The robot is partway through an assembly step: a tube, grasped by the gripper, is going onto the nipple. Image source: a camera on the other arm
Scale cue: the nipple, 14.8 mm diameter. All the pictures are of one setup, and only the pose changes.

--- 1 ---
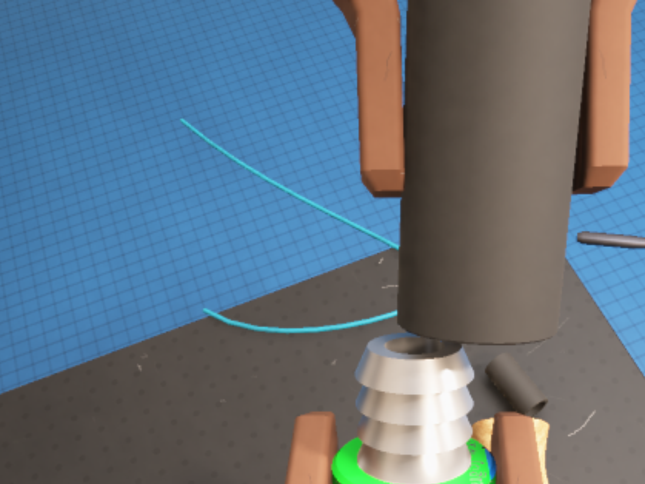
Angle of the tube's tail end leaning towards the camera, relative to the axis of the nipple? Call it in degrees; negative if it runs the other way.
-3
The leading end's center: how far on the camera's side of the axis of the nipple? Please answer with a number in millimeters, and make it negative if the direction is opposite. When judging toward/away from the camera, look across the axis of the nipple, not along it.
-0.8

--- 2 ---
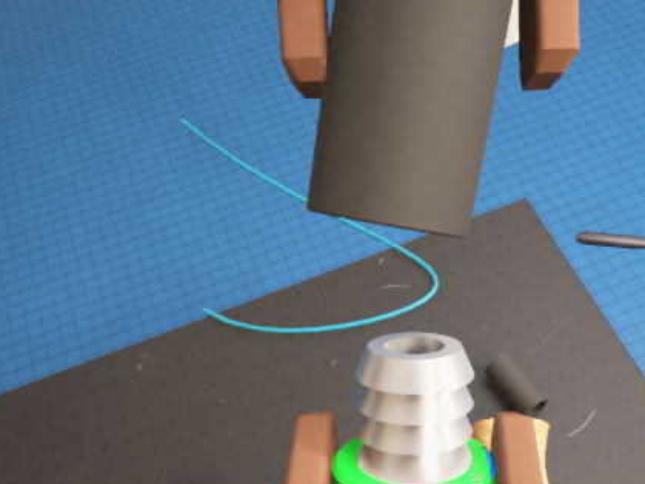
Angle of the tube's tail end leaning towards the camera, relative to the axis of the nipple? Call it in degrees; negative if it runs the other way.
-6
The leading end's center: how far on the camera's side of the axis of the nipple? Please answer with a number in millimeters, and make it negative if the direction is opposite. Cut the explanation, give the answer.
-2.6

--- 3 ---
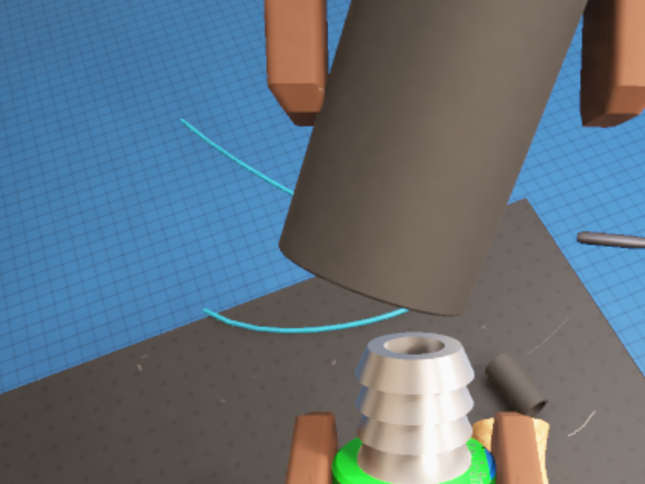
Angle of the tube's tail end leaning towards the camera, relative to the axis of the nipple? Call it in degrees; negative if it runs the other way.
-1
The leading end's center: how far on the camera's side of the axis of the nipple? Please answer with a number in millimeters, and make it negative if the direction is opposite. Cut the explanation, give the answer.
+12.5

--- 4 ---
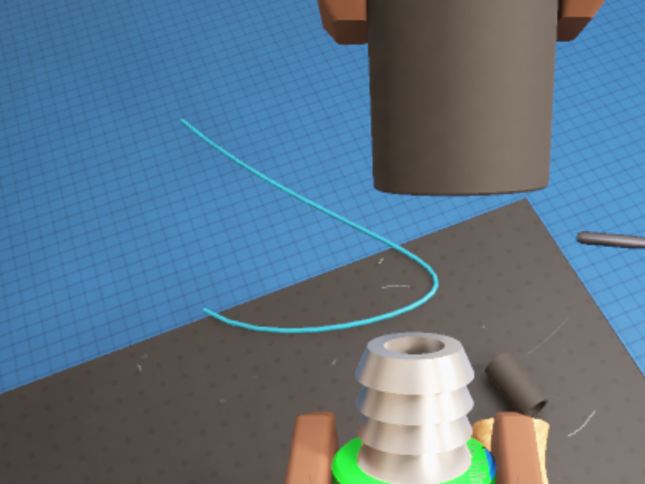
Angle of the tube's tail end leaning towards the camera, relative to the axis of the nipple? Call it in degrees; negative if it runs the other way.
+1
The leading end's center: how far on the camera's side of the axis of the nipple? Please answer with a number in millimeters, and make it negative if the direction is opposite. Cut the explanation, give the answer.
+0.9

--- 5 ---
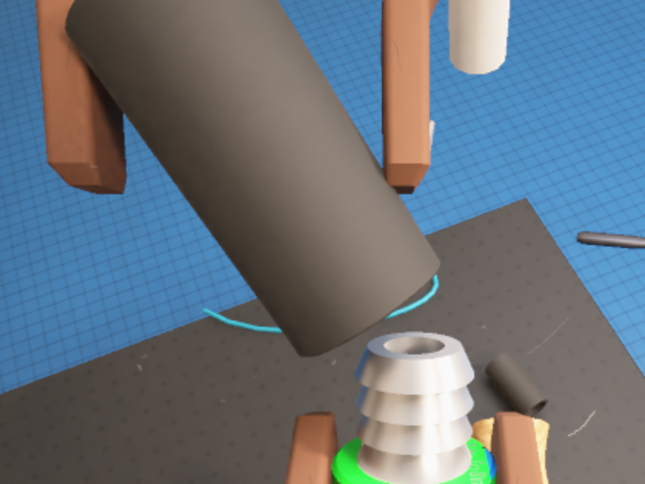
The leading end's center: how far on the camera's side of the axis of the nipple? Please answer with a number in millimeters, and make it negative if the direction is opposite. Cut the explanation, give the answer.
+2.8

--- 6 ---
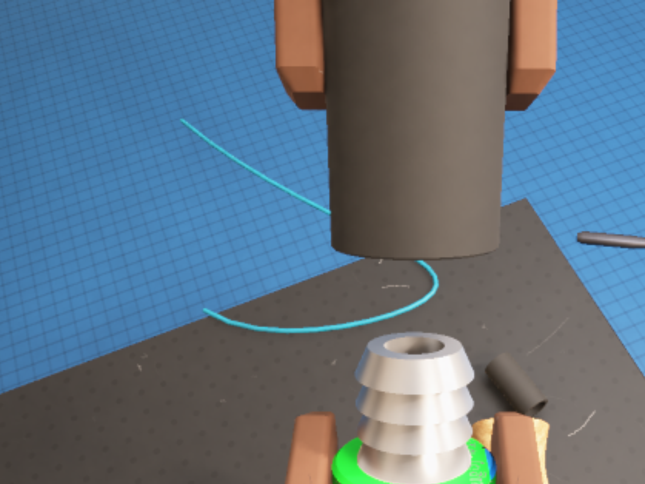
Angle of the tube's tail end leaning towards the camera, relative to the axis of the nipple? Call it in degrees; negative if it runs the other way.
0
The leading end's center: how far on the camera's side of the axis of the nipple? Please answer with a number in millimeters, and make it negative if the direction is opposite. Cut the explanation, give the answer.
0.0

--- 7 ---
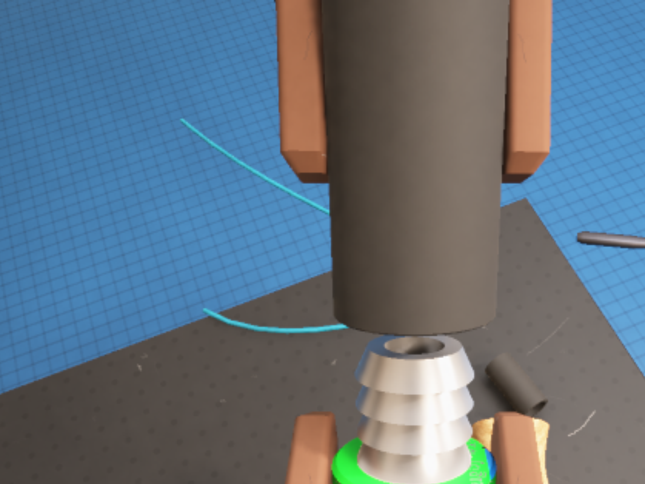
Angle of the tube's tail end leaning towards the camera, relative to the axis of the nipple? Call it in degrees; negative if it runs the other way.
0
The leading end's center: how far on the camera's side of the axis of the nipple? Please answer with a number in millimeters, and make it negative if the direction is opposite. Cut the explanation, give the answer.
-0.1

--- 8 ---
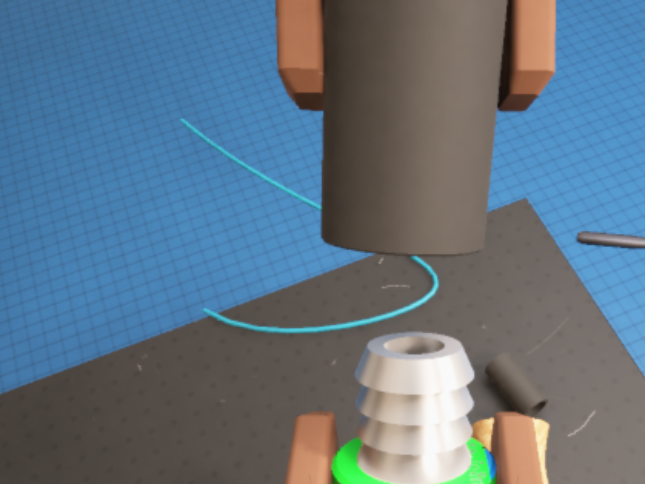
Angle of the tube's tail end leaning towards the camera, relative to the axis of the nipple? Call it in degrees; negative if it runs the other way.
0
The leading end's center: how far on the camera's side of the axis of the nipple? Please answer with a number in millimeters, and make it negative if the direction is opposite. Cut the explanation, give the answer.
-2.3
